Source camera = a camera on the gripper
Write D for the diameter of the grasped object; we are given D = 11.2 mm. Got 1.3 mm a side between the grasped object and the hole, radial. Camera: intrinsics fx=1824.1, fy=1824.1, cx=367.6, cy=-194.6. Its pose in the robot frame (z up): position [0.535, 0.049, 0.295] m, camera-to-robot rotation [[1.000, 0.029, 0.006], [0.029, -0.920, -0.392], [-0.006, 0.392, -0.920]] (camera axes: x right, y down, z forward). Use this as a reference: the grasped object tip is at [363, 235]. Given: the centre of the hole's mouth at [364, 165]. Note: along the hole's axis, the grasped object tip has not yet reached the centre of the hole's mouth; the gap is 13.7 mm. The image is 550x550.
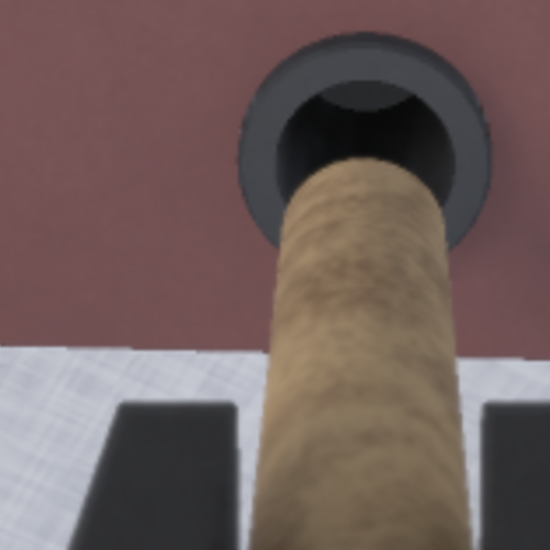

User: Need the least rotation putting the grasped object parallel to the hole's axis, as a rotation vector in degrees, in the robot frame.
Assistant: [0, 0, 0]

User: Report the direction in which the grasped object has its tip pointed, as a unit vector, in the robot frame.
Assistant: [0.00, -0.20, -0.98]

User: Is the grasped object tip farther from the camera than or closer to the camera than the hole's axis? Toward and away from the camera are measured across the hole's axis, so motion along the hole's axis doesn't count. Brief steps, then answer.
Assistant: Tip at [363, 235], hole at [364, 165]
Gap along the axis ≈ 13.7 mm
Pushed straight in, it lands at [363, 157]
Its miss has a component of 8.1 px closer to the camera
Scale that way ≈ 12.39 px/mm
Offset = 8.1 / 12.39 = 0.7 mm
Answer: closer

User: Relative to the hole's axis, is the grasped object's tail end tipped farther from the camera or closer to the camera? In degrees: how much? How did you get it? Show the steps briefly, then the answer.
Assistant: Tip at [363, 235]
30 mm back along its center line: [361, 484]
If it were straight, that would be at [362, 483]
The difference has a component of 0.9 px farther from the camera
At about 17.26 px/mm, that's 0.9 / 17.26 = 0.1 mm
Its tail end leans asin(0.1 / 30) = 0° that way
Answer: 0 degrees

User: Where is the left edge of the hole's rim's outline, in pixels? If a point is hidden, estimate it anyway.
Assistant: [274, 165]

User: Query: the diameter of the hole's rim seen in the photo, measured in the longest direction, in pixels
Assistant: 181 px

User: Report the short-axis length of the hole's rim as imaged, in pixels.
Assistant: 169 px

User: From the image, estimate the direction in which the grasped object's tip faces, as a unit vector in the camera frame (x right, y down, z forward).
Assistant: [0.00, -0.20, 0.98]

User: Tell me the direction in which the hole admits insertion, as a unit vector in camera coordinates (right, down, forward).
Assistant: [0.00, -0.20, 0.98]
